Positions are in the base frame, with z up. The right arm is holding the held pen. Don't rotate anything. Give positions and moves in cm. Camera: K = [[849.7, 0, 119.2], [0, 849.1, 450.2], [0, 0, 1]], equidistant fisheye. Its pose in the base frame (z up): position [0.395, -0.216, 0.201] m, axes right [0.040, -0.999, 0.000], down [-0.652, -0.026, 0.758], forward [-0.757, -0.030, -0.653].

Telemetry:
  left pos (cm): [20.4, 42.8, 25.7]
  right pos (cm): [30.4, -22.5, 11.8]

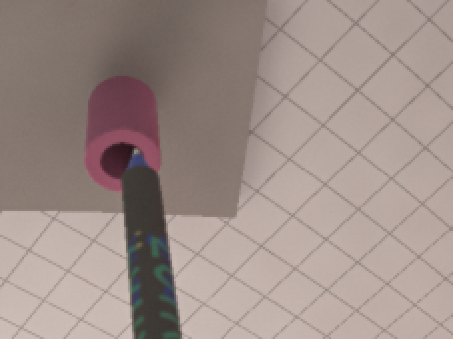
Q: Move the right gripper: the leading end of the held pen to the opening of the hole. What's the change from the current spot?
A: [-0.5, 0.3, -0.3]
